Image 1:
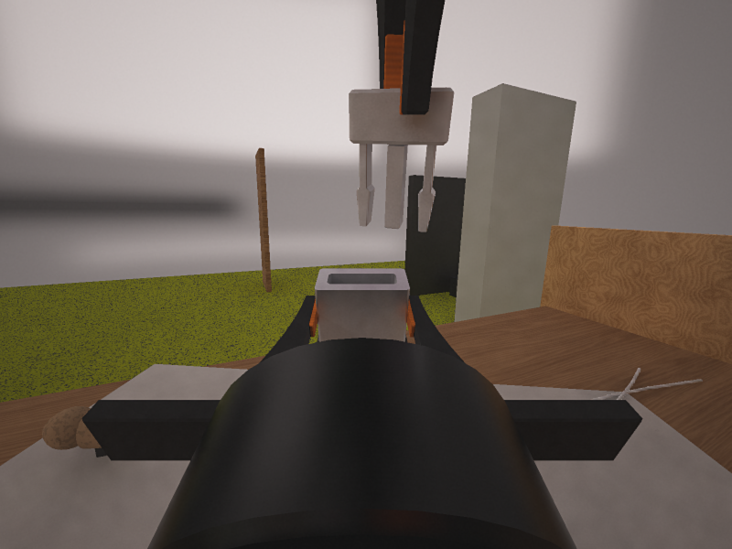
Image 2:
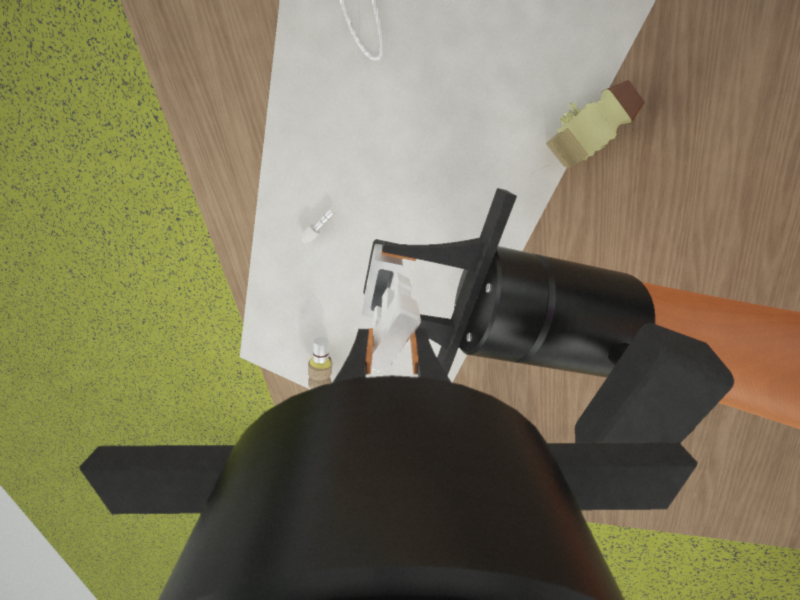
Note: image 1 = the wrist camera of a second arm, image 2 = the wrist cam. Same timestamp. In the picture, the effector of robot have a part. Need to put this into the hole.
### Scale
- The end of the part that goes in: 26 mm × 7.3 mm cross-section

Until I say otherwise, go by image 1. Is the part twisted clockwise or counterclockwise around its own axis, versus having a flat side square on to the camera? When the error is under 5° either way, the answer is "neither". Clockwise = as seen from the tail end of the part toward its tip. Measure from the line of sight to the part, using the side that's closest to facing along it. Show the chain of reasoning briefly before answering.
Across its tip, its midline runs from (362, 222) to (427, 228)
Square to the camera, that would run from (360, 224) to (427, 226)
So it's rolled about 10° clockwise
Final answer: clockwise
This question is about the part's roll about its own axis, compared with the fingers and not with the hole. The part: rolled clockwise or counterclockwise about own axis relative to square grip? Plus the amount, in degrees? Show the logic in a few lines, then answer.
Across its tip, its midline runs from (362, 222) to (427, 228)
Square in the fingers, that would run from (361, 228) to (424, 223)
So it's rolled about 28° clockwise
Final answer: clockwise, 28°
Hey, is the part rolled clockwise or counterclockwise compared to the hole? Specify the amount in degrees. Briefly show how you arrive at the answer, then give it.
Across its tip, its midline runs from (362, 222) to (427, 228)
Matched to the hole, that would run from (360, 225) to (426, 225)
So it's rolled about 16° clockwise
Final answer: clockwise, 16°
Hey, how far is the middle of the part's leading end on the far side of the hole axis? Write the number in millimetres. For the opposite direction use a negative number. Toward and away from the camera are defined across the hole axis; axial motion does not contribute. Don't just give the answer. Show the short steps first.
Image 1: tip at (393, 225), hole at (362, 278)
Image 2: tip at (391, 294), hole at (381, 291)
Let g be the gap along the axis, d the offset away from image 1's camera, and s the offset to the right in image 1
s ≈ 11.4 mm
In image 1 it looks 18.7 mm out along the axis: 0.87 g + 0.49 d - 0.03 s = 18.7
In image 2 it looks 5.0 mm across the axis (right is positive): -0.98 d + 0.2 s = 5.0
Solving: g = 23.5 mm, d = -2.8 mm
Final answer: -2.8
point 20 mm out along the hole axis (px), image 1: (362, 231)
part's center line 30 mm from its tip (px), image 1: (398, 132)
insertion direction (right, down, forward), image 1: [0.00, 0.89, 0.46]
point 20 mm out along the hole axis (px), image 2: (380, 309)
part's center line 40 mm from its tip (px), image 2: (391, 342)
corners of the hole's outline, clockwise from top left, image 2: (378, 268), (394, 271), (384, 313), (369, 310)
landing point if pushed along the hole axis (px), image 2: (391, 275)
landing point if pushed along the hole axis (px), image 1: (390, 282)
